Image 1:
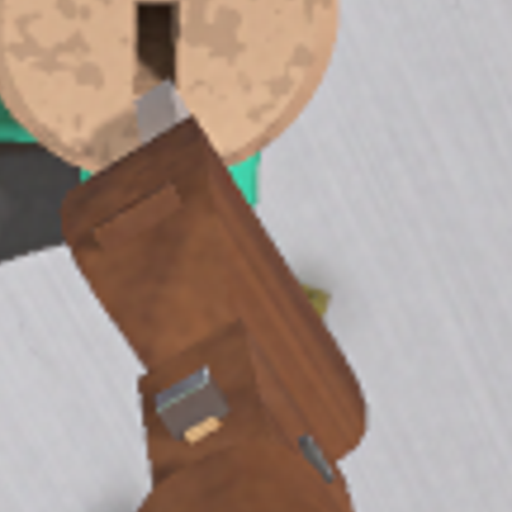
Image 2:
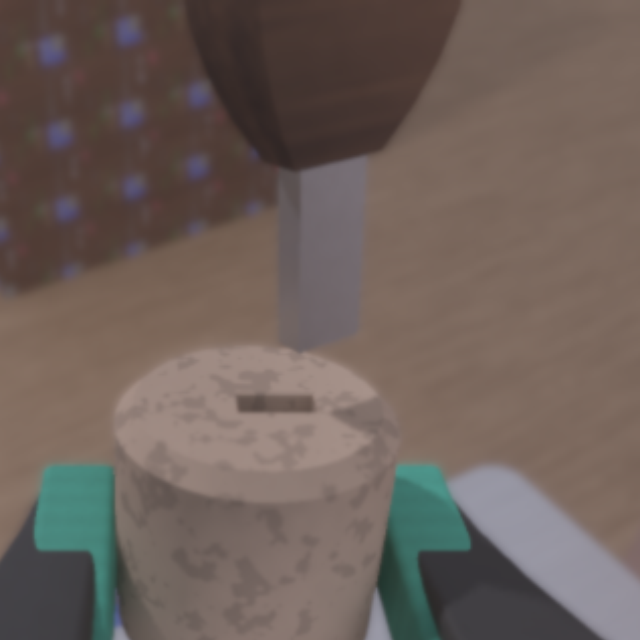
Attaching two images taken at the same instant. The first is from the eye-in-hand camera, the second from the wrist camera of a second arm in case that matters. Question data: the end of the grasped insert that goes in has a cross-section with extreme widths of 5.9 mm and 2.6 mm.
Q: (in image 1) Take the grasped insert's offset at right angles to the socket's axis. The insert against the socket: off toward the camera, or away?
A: away

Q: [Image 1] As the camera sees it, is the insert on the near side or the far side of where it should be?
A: the far side

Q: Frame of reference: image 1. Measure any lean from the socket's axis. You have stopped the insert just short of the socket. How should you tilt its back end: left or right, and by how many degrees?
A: Left, 3°

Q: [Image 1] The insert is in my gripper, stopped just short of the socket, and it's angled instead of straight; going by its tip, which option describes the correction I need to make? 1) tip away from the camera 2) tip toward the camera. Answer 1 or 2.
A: 2

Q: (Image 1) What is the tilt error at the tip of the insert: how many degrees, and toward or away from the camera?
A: 4° away from the camera

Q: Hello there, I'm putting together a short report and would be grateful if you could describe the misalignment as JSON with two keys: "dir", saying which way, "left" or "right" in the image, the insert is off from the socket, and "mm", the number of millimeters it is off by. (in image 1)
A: {"dir": "right", "mm": 1}

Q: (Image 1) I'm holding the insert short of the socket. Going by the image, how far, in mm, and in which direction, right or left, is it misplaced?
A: 1 mm, right

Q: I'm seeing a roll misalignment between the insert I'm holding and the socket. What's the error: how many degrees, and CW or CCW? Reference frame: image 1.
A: 31° CCW

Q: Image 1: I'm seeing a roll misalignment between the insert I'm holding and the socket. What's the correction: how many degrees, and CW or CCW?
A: 31° CW
